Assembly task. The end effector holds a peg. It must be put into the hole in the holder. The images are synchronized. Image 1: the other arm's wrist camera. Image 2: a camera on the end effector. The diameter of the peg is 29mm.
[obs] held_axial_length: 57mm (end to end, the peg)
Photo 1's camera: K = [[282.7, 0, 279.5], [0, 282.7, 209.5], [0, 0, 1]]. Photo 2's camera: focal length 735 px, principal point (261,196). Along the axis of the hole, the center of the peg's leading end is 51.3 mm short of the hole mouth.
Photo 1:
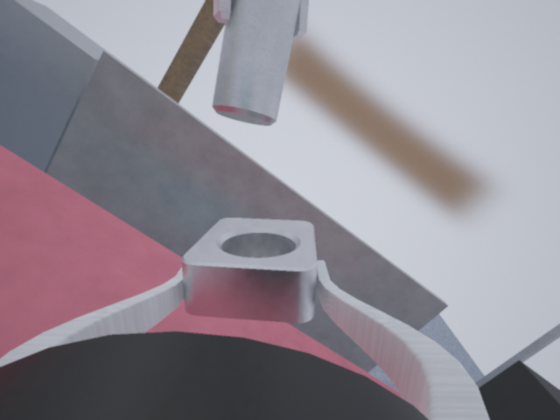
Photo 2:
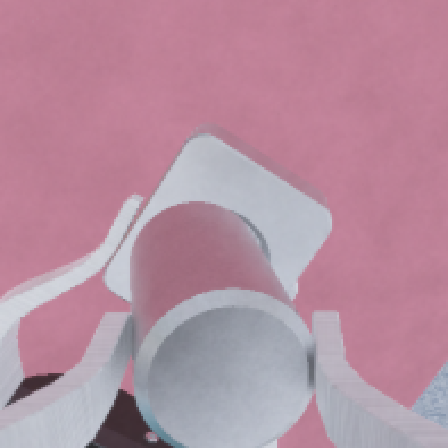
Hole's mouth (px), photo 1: (259,240)
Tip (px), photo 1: (244,119)
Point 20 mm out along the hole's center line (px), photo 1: (259,195)
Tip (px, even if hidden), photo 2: (194,260)
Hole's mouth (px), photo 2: (211,264)
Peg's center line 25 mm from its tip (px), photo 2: (206,302)
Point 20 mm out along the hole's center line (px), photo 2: (204,288)
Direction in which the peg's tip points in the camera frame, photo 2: [-0.18, -0.24, 0.95]
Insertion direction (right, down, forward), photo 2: [0.02, -0.25, 0.97]
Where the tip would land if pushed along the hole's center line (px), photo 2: (213,203)
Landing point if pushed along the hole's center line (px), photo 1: (245,227)

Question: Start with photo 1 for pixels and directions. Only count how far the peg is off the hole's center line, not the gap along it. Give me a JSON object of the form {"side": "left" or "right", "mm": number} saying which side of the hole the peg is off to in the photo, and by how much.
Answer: {"side": "left", "mm": 6}

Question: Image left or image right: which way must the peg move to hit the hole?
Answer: Image right

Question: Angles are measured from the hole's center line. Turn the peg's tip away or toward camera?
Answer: away

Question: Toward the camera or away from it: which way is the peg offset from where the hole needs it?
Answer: Away

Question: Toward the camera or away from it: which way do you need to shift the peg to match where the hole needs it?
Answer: Toward

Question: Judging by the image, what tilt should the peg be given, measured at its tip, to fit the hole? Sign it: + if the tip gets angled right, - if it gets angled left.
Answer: 11°

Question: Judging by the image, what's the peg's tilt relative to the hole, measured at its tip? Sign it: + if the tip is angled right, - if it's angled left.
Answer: -11°
